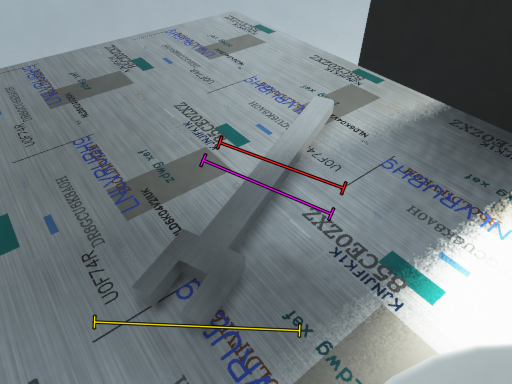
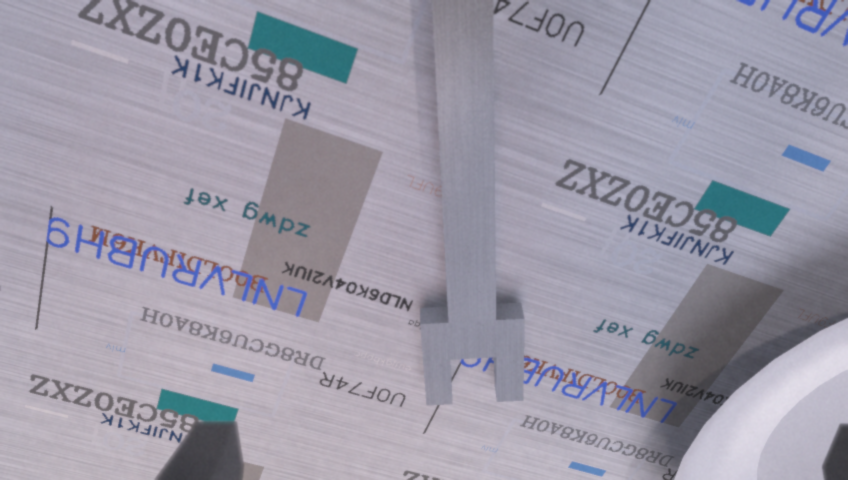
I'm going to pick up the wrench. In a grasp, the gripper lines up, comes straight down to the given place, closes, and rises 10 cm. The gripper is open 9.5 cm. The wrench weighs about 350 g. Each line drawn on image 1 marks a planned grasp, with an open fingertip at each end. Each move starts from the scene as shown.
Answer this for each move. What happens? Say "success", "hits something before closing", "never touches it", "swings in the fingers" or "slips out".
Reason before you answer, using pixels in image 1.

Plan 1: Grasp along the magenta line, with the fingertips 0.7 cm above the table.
Open fingertips: (203, 160) and (331, 214)
Way in: clear.
The fingers overlap it by 0.4 cm from their tips.
Width at the pads: 1.8 cm
Once gripped, the pads press on it head-on.
Weight: about 350 g
Center of mass: (261, 185), 0.0 cm horizontally from the middle of where it's gripped
The pads can hold that.
Answer: success

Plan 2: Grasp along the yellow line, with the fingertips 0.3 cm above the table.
Open fingertips: (94, 322) and (299, 330)
Way in: clear.
The fingers overlap it by 0.8 cm from their tips.
Width at the pads: 1.3 cm
Once gripped, the pads press on it about 15° from head-on.
Weight: about 350 g
Center of mass: (261, 185), 9.6 cm horizontally from the middle of where it's gripped
That's more twist than the pads can resist.
Answer: swings in the fingers
